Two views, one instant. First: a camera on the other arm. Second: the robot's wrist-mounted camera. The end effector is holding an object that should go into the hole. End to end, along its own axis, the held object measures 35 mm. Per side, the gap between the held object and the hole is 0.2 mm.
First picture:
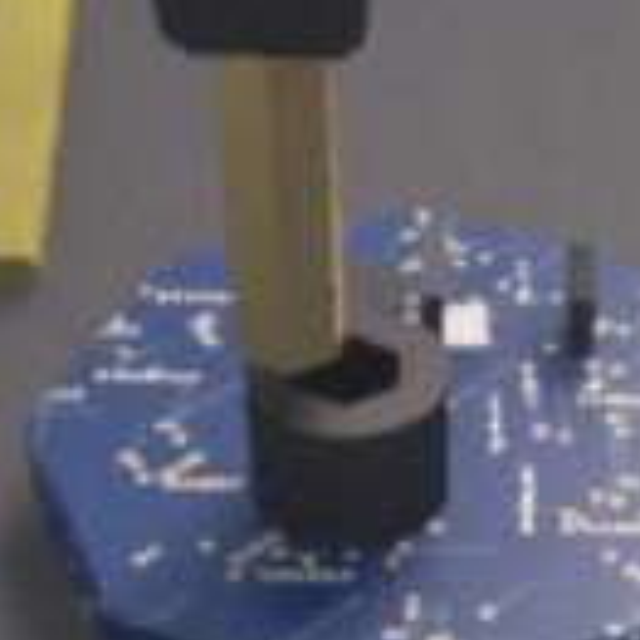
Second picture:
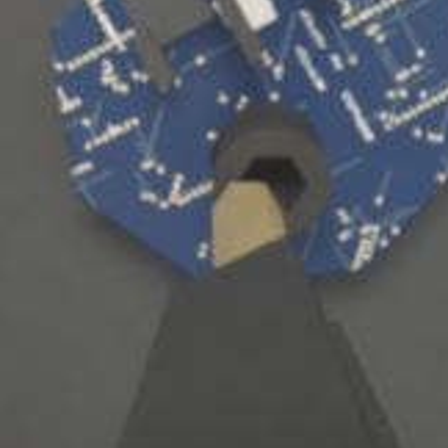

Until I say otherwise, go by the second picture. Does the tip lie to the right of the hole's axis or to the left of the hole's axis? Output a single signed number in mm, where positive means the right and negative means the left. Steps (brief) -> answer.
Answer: Tip at (246, 208), hole at (272, 184)
Gap along the axis ≈ 2.8 mm
Pushed straight in, it lands at (245, 201)
Its miss has a component of 28.9 px to the left
Scale that way ≈ 7.21 px/mm
Offset = 28.9 / 7.21 = 4.0 mm
Final answer: -4.0

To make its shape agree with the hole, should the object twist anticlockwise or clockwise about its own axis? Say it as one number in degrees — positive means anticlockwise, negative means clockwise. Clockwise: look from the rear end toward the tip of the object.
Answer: 1

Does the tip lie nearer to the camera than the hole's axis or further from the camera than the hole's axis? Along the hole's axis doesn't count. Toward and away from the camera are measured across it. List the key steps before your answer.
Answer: The second picture: tip at (246, 208), hole at (272, 184)
The first picture: tip at (290, 343), hole at (346, 369)
Let g be the gap along the axis, d the offset away from the second picture's camera, and s the offset to the right in the second picture
s ≈ -4.0 mm
In the second picture it looks 2.6 mm out along the axis: 0.37 g + 0.93 d + 0.04 s = 2.6
In the first picture it looks 2.2 mm out along the axis: 0.79 g - 0.56 d - 0.25 s = 2.2
Solving: g = 2.8 mm, d = 1.8 mm
Final answer: further
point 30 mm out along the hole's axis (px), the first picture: (334, 35)
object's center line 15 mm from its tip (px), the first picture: (280, 182)
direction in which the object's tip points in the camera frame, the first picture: [-0.05, 0.73, 0.68]
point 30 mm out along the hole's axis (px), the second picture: (291, 282)
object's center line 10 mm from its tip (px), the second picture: (249, 239)
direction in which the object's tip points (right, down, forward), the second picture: [-0.06, -0.18, 0.98]
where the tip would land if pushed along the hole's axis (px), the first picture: (291, 371)
